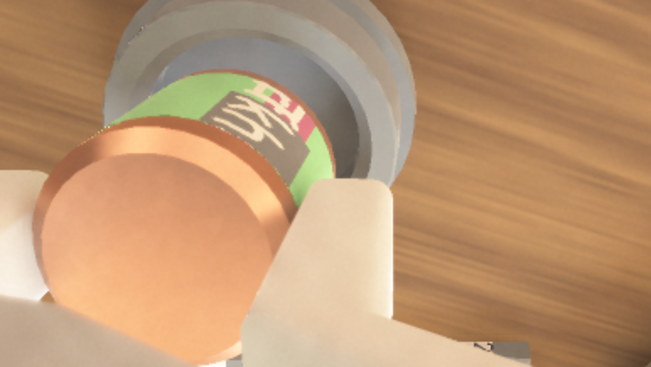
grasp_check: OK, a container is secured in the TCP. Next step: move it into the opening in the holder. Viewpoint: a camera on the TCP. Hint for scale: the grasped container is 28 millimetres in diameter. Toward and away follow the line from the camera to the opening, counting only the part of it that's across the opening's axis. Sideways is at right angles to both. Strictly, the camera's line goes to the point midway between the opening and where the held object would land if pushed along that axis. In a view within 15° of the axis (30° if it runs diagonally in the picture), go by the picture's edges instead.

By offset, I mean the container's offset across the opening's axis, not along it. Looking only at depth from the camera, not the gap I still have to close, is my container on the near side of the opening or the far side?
It's on the far side.

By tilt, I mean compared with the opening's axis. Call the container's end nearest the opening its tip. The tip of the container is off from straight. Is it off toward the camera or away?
away

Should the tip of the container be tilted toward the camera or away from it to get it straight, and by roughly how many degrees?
Toward the camera, 10°

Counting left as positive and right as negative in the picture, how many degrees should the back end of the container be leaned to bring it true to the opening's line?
-6°
